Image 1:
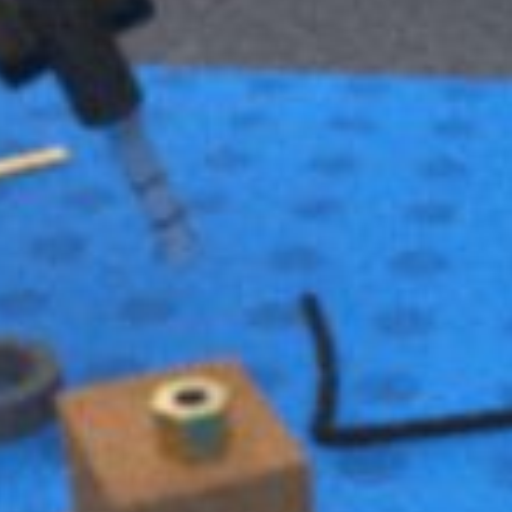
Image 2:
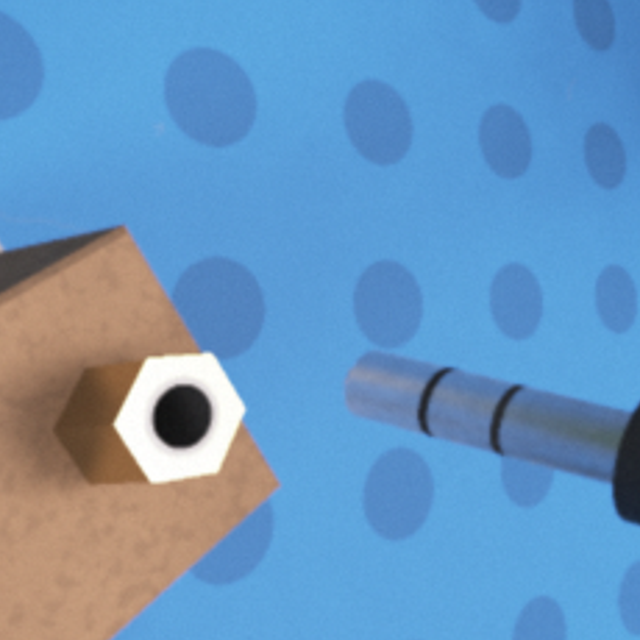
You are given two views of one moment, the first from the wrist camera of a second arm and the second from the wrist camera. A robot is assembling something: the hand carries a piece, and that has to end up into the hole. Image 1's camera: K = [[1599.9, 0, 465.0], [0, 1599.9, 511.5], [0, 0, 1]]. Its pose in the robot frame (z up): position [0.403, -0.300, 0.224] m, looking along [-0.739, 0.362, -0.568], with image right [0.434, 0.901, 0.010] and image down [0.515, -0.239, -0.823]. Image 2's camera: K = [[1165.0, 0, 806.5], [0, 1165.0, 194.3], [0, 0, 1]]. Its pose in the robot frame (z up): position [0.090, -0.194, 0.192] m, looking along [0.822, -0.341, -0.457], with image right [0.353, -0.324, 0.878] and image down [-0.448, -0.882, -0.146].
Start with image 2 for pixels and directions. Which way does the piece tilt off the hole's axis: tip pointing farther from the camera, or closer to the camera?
closer
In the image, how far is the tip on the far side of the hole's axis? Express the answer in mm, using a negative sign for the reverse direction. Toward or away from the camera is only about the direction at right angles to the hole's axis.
-1
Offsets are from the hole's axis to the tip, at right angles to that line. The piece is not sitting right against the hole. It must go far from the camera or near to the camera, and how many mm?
Far from the camera, by 1 mm.
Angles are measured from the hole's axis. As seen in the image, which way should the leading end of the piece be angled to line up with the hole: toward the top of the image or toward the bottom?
bottom
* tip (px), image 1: [188, 259]
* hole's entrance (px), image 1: [191, 397]
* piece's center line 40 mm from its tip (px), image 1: [83, 53]
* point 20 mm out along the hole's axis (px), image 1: [181, 298]
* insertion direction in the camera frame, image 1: [-0.01, 0.82, 0.57]
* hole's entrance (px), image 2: [182, 416]
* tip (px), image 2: [360, 381]
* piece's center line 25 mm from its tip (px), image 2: [594, 441]
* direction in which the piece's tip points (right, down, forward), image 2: [-0.94, -0.16, 0.32]
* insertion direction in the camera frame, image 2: [-0.88, 0.15, 0.46]
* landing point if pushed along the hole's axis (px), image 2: [176, 400]
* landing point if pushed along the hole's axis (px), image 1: [201, 396]
